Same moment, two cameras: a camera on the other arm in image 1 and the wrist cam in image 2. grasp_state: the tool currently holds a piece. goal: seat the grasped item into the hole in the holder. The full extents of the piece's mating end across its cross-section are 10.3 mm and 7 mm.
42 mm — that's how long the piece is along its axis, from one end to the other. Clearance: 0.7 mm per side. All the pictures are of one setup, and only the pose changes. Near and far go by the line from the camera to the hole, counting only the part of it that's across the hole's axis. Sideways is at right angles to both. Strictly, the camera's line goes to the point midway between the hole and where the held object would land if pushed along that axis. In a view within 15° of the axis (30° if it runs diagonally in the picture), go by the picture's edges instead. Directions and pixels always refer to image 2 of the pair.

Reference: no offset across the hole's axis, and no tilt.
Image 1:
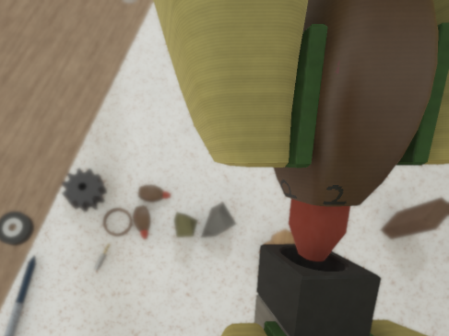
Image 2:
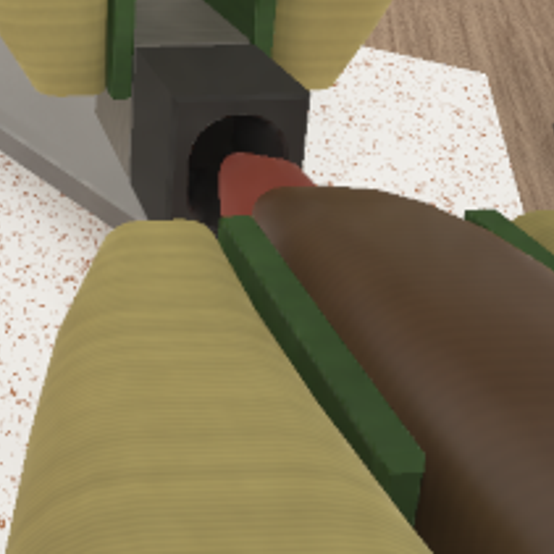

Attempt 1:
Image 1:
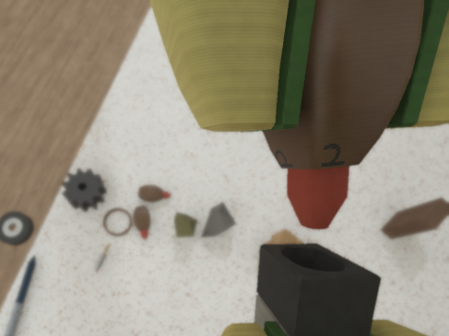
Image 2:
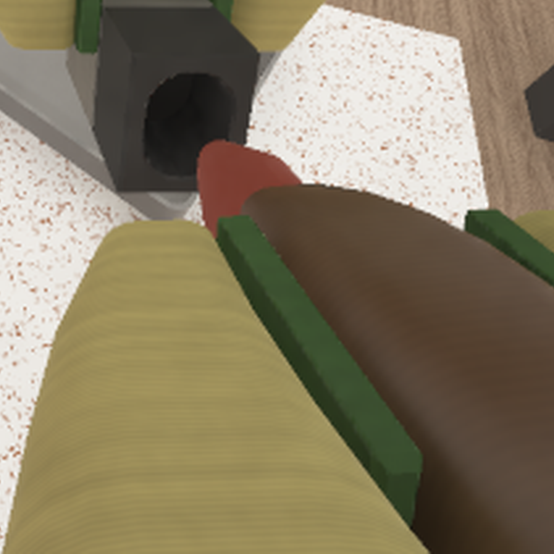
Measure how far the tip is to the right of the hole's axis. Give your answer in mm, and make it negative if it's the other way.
0.3
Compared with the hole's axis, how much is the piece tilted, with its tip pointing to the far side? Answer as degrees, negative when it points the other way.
-4
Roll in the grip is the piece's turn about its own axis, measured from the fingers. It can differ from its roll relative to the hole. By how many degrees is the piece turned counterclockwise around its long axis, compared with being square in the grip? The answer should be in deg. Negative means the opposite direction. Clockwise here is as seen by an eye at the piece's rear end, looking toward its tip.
0
